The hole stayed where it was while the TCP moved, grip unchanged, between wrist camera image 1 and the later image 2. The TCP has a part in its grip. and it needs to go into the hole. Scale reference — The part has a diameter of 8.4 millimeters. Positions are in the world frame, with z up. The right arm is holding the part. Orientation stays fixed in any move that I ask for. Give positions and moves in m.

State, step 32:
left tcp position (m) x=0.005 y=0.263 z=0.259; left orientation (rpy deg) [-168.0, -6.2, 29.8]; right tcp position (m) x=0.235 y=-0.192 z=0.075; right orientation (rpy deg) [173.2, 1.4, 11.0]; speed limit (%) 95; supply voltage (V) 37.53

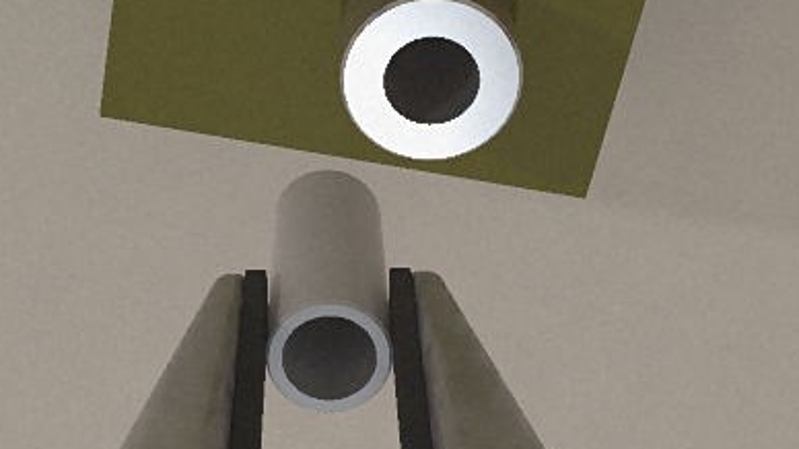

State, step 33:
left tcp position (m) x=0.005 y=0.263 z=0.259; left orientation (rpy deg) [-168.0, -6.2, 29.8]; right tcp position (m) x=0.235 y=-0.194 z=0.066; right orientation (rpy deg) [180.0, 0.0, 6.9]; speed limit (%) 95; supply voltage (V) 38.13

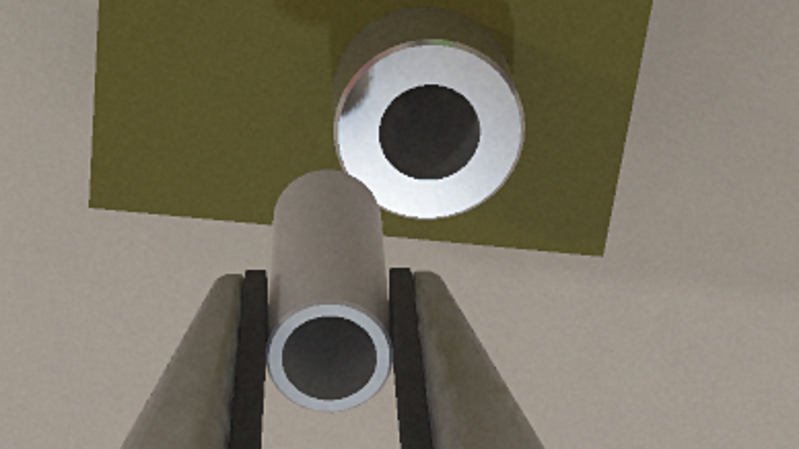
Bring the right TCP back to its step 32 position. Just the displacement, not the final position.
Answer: x=0.000 y=0.002 z=0.009
